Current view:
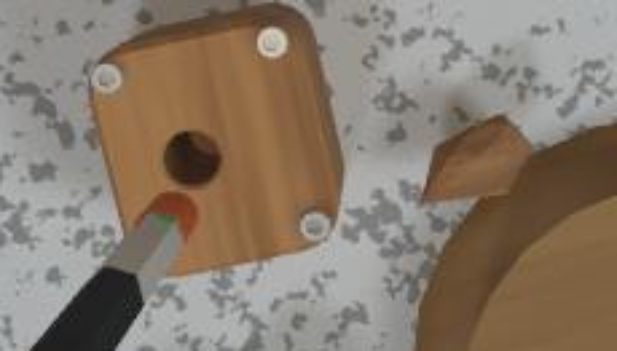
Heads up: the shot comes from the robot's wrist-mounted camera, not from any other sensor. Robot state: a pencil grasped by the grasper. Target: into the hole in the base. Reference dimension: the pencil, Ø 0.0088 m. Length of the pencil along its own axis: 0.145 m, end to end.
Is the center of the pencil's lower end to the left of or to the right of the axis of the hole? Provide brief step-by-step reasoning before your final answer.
Leading end at (174, 214), hole at (190, 159)
Gap along the axis ≈ 37.7 mm
Pushed straight in, it lands at (205, 168)
Its miss has a component of 14.5 px to the right
Scale that way ≈ 4.98 px/mm
Offset = 14.5 / 4.98 = 2.9 mm
Answer: Right
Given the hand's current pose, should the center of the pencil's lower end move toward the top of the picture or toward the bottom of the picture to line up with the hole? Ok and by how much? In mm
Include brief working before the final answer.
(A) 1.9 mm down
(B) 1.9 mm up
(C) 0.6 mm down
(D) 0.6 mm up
Leading end at (174, 214), hole at (190, 159)
Gap along the axis ≈ 37.7 mm
Pushed straight in, it lands at (205, 168)
Its miss has a component of 9.1 px toward the bottom of the picture
Scale that way ≈ 4.87 px/mm
Offset = 9.1 / 4.87 = 1.9 mm
Answer: B
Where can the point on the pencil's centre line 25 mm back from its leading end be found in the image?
(144, 254)
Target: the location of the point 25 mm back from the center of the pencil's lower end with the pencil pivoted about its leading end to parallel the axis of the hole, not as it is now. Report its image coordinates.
(146, 254)
